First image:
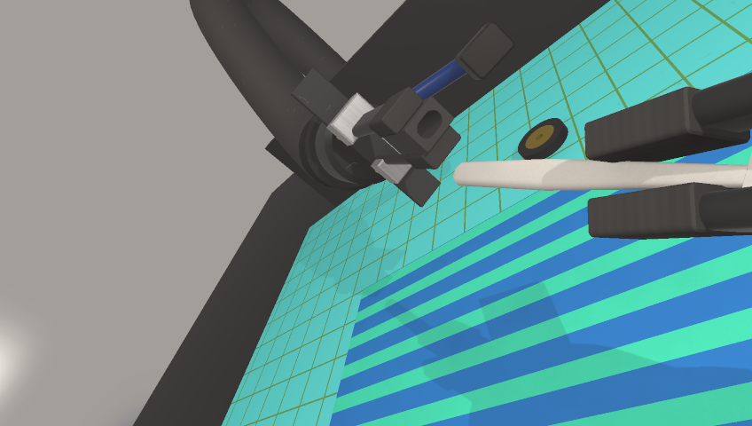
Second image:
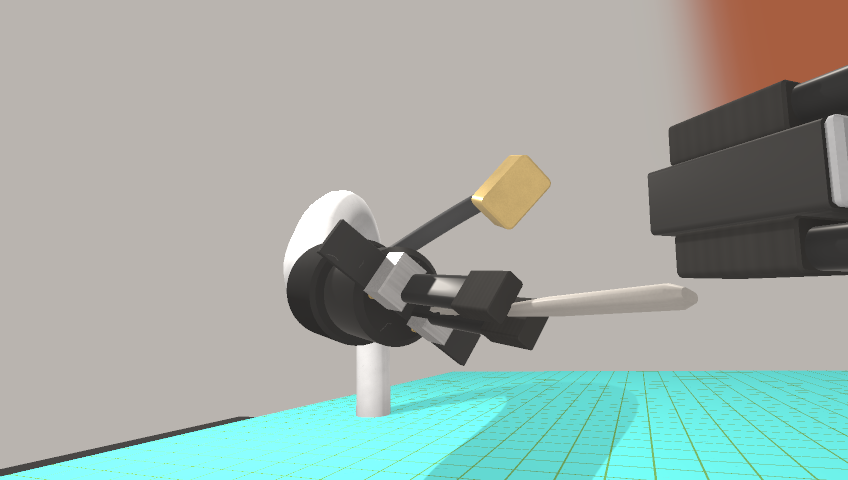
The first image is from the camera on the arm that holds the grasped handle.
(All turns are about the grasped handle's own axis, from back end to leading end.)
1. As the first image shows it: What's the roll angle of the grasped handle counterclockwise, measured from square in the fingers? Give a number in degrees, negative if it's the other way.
-11.7
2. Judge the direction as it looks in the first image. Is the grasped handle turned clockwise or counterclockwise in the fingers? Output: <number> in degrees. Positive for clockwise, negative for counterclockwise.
11.7
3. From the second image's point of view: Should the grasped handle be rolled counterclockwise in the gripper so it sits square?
no
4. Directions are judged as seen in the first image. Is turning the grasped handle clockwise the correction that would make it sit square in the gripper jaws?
no
